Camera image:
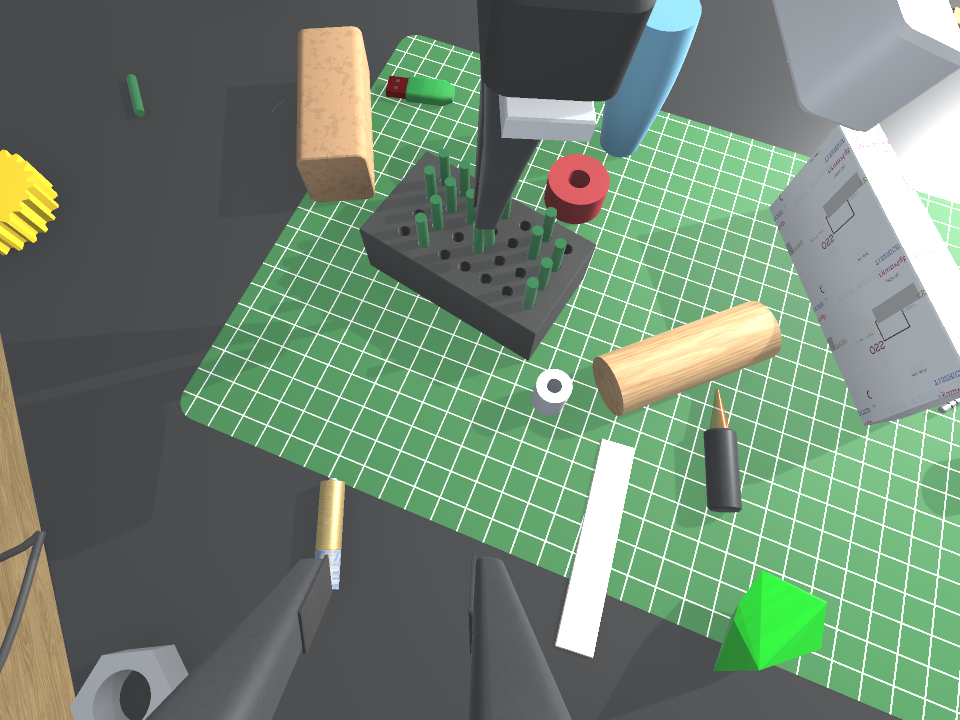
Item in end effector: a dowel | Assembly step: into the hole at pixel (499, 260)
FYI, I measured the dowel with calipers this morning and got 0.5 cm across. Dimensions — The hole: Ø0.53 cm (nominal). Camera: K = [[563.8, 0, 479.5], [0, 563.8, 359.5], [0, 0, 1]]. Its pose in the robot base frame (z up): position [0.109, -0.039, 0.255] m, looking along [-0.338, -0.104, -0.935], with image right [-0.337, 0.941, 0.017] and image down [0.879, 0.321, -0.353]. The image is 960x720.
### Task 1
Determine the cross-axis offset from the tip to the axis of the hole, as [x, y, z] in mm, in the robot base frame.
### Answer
[-0.1, 5.1, 0.0]
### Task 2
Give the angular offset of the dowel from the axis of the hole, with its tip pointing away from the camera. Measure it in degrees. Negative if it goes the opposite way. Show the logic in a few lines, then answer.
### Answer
Tip at (489, 241)
10 mm back along its center line: (488, 228)
If it were straight, that would be at (490, 228)
The difference has a component of 0.9 px closer to the camera
At about 2.05 px/mm, that's 0.9 / 2.05 = 0.4 mm
Its upper end leans asin(0.4 / 10) = 2° that way, so its tip points farther from the camera
Final answer: 2
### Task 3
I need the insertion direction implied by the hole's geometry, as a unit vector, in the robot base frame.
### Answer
[0.00, 0.00, -1.00]
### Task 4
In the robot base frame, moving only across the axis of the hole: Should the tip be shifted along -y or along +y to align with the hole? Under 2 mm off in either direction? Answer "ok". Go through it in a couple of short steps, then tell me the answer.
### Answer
Move right ≈ 5.0 mm, along [-0.27, 0.96, 0.00]
Move farther from the camera ≈ -1.2 mm, along [-0.96, -0.27, 0.00]
y: 5.0 × 0.96 + -1.2 × -0.27 = 5.1 mm
Final answer: +y
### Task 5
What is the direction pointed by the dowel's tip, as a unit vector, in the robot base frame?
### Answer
[-0.06, 0.05, -1.00]
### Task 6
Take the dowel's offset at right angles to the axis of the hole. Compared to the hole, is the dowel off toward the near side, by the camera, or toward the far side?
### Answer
Toward the far side, 1.2 mm.
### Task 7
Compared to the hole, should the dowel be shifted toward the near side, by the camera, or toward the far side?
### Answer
Toward the near side, 1.2 mm.
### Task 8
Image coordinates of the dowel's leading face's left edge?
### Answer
(483, 241)
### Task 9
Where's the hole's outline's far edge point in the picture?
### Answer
(499, 255)
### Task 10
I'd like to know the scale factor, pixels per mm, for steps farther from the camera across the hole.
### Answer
1.9
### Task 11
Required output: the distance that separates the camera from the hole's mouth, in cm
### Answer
26.0 cm
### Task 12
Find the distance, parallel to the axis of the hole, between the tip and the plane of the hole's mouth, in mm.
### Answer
13.4 mm
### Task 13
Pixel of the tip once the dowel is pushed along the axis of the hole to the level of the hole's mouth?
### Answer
(488, 257)
